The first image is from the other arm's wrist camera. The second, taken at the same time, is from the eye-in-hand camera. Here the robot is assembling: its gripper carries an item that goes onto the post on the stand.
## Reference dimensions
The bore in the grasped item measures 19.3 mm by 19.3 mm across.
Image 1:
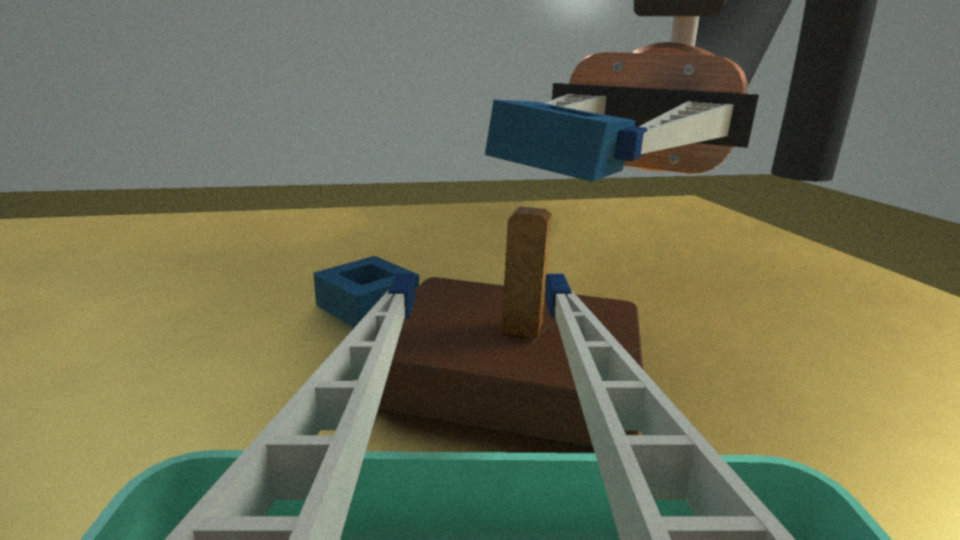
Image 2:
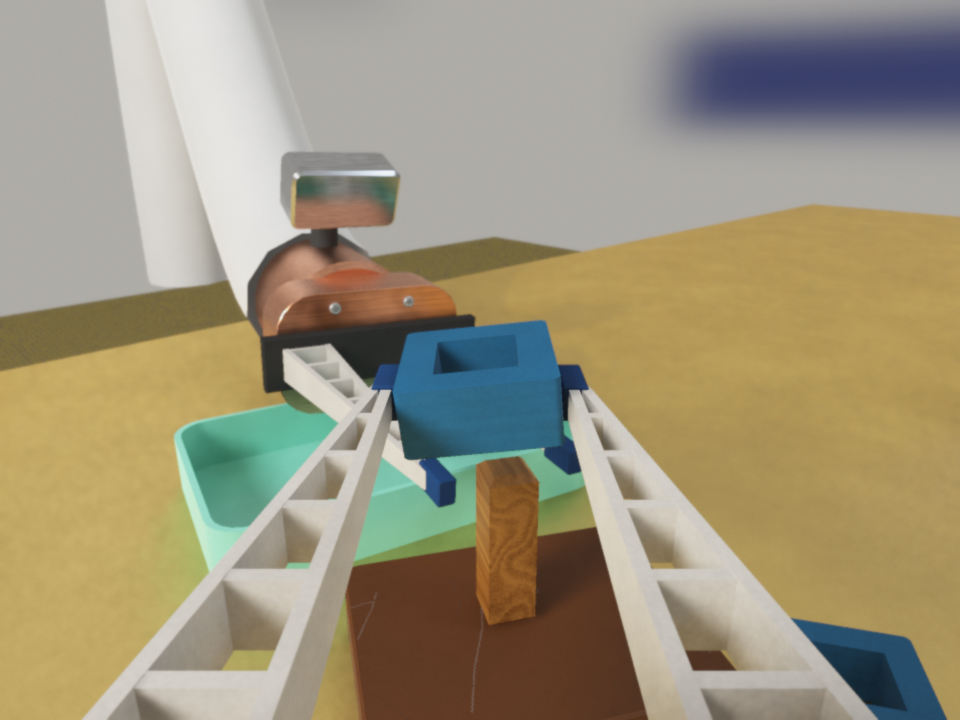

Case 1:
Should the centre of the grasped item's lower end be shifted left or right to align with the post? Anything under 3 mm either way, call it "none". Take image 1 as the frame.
left
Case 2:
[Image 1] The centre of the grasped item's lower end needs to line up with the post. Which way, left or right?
left
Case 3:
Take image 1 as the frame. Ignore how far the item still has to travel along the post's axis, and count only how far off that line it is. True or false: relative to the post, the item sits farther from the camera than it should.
True
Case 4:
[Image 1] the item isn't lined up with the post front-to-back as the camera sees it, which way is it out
back, away from the camera
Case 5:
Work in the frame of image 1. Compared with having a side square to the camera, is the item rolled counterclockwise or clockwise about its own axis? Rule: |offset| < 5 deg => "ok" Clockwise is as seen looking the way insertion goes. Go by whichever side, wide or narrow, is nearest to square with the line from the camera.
clockwise
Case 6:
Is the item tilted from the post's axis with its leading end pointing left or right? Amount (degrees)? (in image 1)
left, 7 deg
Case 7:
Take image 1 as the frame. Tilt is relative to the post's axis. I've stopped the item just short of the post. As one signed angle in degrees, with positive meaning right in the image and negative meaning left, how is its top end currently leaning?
7°
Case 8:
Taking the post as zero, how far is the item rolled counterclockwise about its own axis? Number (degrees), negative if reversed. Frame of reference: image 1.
-15
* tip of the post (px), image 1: (530, 210)
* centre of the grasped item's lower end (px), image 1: (556, 163)
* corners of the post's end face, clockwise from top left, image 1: (519, 206), (545, 208), (542, 215), (515, 212)
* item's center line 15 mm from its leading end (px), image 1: (566, 115)
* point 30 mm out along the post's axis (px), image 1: (537, 117)
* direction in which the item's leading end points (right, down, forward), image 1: [-0.16, 0.92, 0.36]
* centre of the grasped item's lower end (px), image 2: (483, 415)
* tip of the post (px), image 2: (507, 465)
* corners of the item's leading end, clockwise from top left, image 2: (416, 390), (549, 377), (565, 446), (403, 461)
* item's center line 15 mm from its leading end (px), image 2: (476, 359)
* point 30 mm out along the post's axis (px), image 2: (508, 355)
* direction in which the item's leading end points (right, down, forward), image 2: [0.11, 0.91, 0.39]
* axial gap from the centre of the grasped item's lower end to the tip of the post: 16 mm
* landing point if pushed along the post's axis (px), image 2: (483, 473)
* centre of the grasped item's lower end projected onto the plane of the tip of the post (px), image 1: (552, 211)
